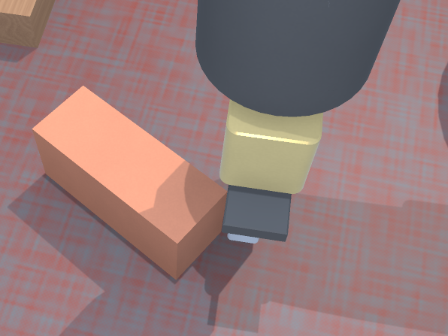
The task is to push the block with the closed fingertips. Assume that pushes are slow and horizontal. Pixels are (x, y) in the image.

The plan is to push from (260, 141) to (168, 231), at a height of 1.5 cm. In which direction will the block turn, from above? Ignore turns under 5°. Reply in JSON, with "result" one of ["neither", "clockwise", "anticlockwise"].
{"result": "clockwise"}
